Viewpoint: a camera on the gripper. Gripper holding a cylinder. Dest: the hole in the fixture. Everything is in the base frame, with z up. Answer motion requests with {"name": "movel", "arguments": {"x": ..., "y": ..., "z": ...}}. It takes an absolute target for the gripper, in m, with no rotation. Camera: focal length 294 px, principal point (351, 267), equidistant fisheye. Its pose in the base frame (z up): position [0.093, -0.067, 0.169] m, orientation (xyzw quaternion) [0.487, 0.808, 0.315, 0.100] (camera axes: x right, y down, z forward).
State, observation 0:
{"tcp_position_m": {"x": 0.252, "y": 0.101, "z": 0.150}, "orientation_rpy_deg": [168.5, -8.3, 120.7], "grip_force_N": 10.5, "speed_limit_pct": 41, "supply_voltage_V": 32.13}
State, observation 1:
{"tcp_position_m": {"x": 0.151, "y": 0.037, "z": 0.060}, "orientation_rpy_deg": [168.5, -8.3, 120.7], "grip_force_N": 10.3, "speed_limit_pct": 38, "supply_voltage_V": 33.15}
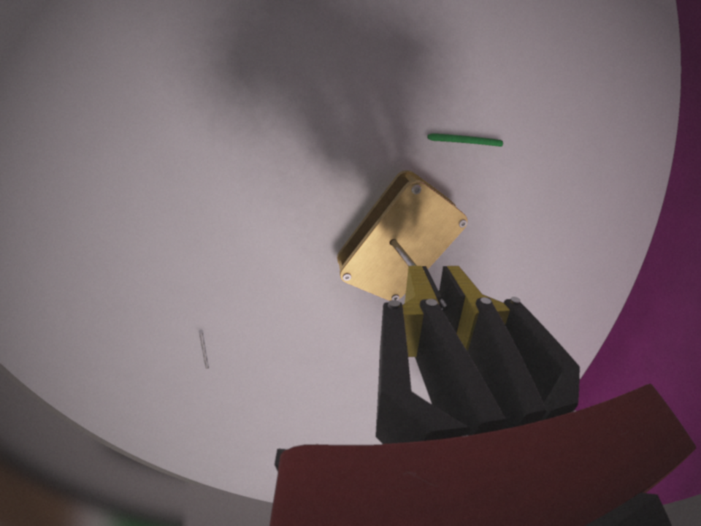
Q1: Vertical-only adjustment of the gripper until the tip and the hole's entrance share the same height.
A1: {"name": "movel", "arguments": {"x": 0.151, "y": 0.037, "z": 0.059}}
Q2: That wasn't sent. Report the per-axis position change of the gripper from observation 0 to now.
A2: {"x": -0.101, "y": -0.064, "z": -0.090}
